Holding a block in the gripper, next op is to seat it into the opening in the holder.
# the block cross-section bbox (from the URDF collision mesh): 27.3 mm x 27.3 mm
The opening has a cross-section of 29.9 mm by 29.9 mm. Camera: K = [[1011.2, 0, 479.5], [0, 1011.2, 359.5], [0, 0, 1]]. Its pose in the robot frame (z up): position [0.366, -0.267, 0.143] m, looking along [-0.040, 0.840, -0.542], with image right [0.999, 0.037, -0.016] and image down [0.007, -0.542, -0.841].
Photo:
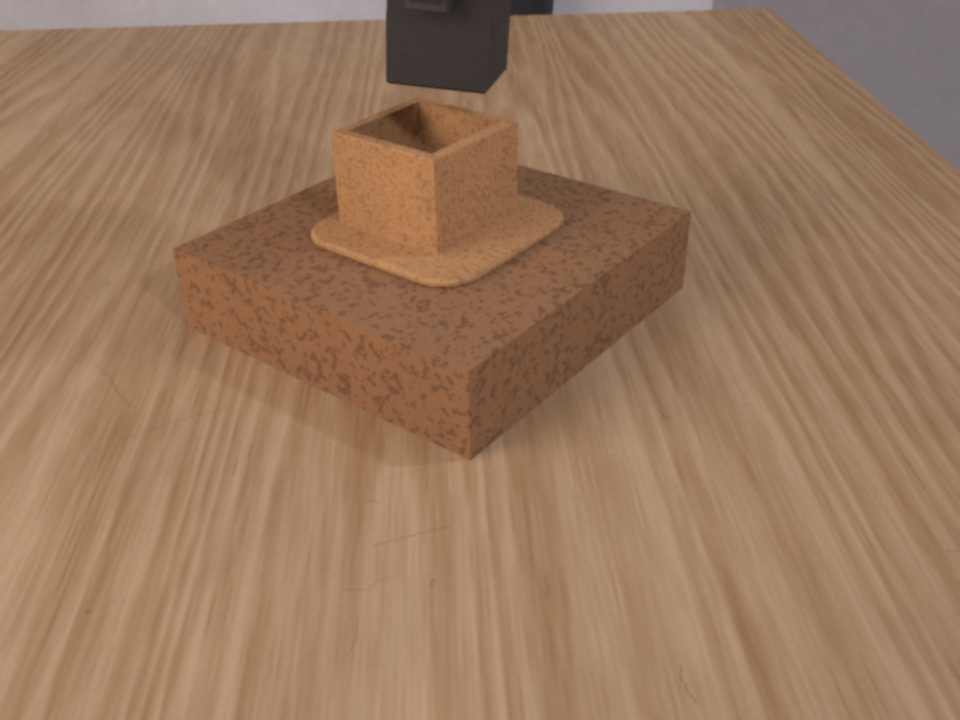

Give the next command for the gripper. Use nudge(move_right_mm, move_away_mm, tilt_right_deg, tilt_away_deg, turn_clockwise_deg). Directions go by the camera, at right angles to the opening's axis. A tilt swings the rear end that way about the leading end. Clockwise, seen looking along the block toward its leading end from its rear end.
nudge(-6.9, -4.2, -4, -3, 25)

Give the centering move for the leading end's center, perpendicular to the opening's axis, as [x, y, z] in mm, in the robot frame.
[-6.5, -4.8, 0.0]

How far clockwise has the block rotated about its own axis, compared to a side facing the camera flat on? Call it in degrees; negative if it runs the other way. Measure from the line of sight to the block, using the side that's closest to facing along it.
13

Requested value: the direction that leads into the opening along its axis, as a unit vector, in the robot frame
[0.00, 0.00, -1.00]

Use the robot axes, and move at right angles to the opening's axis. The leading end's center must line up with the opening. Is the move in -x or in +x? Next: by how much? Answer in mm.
7 mm -x

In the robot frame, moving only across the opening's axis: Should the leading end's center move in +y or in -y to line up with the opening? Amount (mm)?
5 mm -y
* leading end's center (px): [448, 77]
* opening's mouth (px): [425, 125]
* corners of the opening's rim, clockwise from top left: [348, 130], [419, 101], [500, 121], [431, 153]
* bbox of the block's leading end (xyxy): [389, 62, 503, 94]
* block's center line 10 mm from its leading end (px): [449, 39]
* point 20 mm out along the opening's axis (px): [421, 53]
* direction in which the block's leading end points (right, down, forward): [-0.05, 0.87, 0.49]
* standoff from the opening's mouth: 12 mm
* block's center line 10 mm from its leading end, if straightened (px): [447, 40]
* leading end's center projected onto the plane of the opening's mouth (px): [449, 119]
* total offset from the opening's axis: 8 mm
